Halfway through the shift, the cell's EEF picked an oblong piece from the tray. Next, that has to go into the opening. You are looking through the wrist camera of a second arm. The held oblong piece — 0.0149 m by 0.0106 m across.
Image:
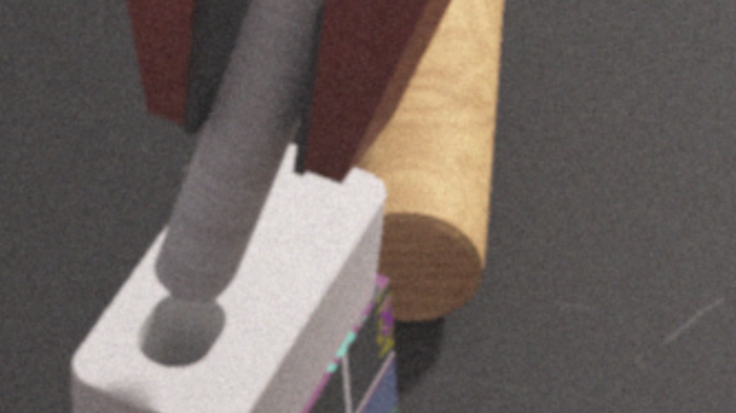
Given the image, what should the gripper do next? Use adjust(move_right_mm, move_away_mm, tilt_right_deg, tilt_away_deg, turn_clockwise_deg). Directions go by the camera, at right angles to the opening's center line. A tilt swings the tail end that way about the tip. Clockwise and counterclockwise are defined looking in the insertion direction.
adjust(-1.6, 0.8, -15, -6, 0)
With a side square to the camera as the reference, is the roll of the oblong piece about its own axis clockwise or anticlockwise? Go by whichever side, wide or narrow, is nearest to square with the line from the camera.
clockwise
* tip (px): (194, 273)
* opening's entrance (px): (181, 329)
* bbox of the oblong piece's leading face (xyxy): [159, 245, 228, 302]
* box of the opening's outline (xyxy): [136, 291, 226, 368]
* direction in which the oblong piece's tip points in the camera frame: [-0.33, 0.66, 0.68]
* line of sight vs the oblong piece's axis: 51°
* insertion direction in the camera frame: [-0.07, 0.60, 0.79]
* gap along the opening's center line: 12.8 mm
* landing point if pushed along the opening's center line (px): (192, 333)
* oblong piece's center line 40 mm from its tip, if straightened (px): (200, 58)
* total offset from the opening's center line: 1.8 mm
